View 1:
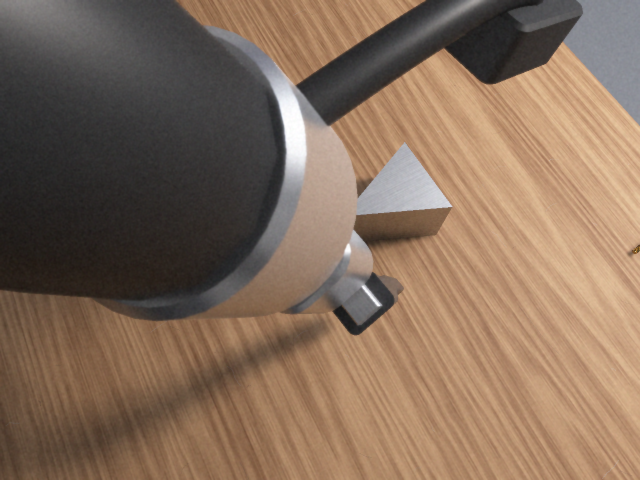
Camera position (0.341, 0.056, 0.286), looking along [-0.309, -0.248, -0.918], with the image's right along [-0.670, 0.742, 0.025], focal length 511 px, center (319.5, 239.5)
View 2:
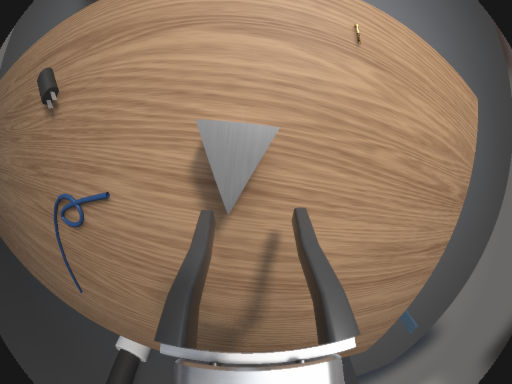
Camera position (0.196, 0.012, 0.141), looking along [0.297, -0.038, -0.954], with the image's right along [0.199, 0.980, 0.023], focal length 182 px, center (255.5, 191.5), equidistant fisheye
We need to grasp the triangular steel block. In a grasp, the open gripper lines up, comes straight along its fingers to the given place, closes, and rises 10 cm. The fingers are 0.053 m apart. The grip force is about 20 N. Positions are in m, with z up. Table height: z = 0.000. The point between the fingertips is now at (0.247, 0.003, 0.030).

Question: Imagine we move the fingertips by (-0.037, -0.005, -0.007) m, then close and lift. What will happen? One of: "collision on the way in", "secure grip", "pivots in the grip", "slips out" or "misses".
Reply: secure grip

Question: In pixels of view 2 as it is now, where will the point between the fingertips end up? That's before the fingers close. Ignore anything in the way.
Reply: (233, 162)

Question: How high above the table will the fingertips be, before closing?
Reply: 0.024 m
